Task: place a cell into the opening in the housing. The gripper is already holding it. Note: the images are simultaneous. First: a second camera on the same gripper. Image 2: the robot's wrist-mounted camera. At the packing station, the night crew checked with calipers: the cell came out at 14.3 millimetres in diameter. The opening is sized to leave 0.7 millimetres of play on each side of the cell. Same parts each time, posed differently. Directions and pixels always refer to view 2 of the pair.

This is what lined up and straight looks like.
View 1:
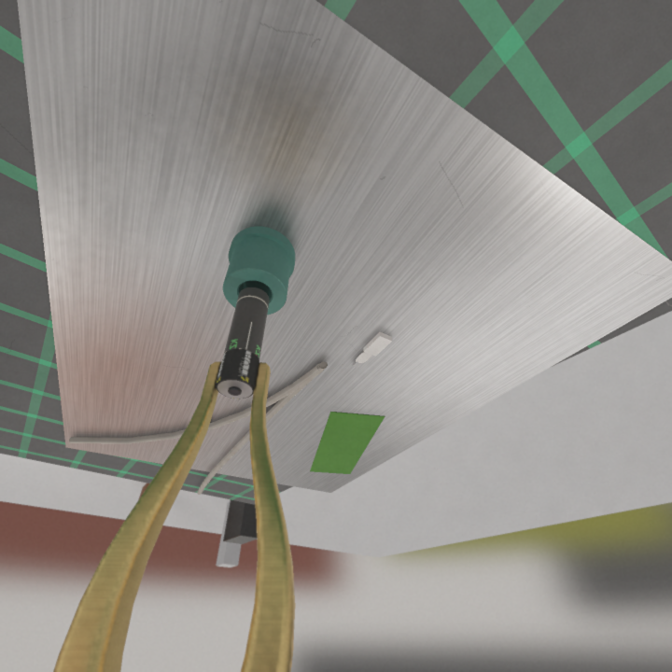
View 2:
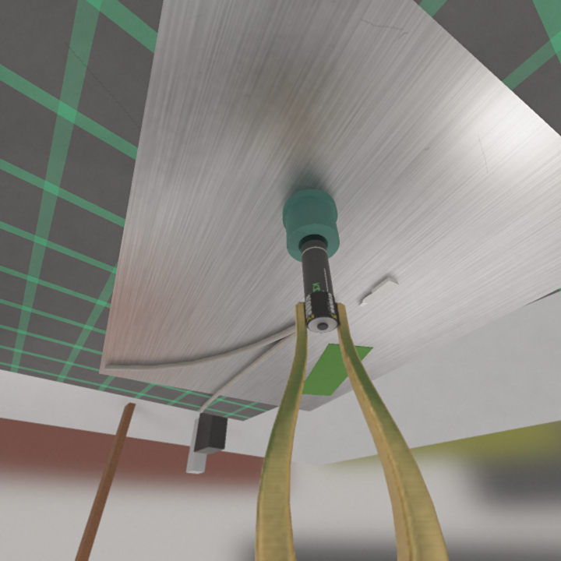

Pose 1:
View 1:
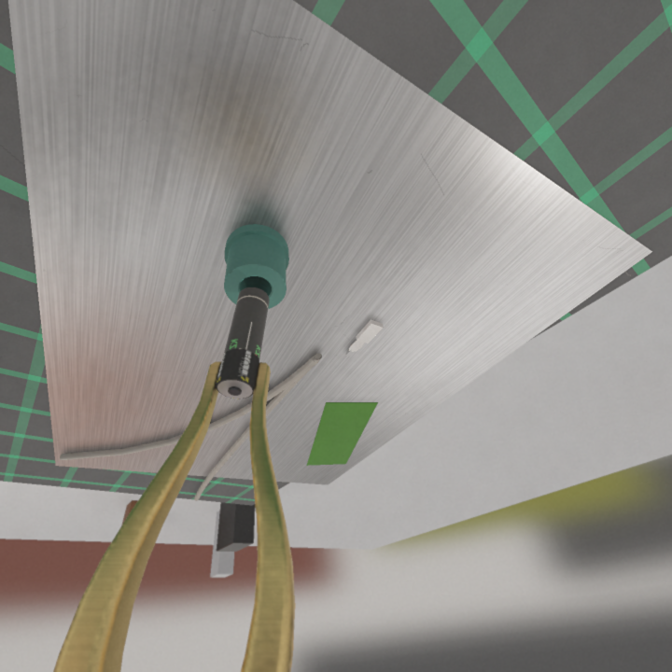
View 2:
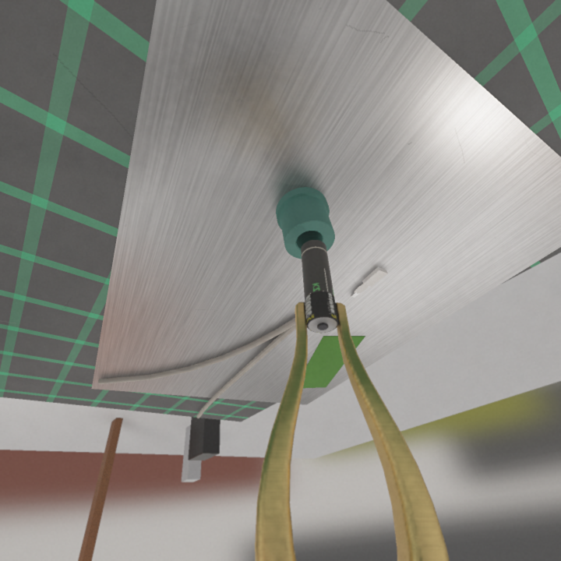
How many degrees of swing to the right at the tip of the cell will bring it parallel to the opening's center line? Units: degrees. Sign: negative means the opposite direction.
-6
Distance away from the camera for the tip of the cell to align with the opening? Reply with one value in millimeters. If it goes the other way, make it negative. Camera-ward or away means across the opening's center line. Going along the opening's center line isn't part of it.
2.7
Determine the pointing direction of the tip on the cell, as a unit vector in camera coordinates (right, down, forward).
[0.00, -0.76, 0.64]

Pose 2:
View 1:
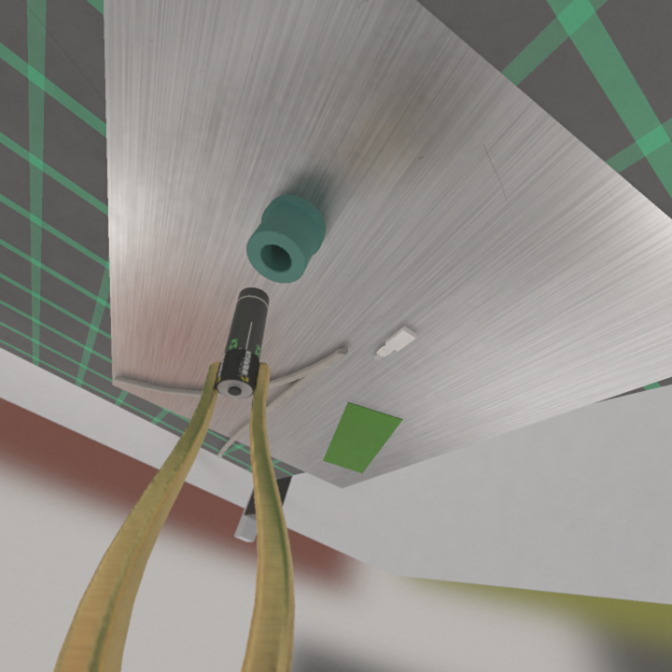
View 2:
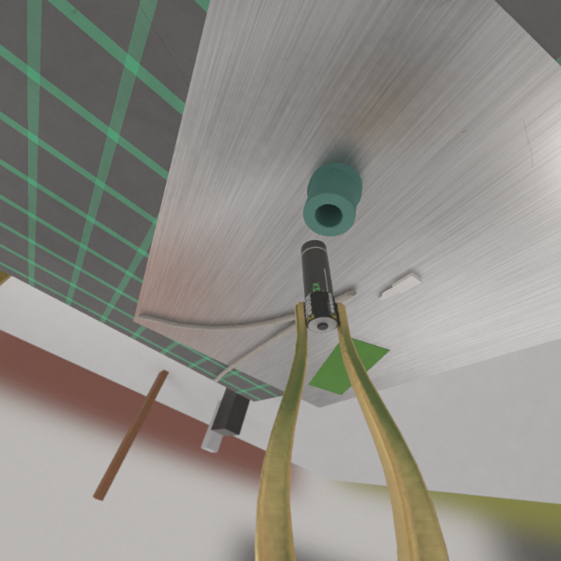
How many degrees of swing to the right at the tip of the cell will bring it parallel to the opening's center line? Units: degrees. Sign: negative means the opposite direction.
14
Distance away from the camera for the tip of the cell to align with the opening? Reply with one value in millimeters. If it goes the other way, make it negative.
-9.3
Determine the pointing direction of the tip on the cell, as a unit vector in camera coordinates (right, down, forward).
[0.00, -0.76, 0.64]
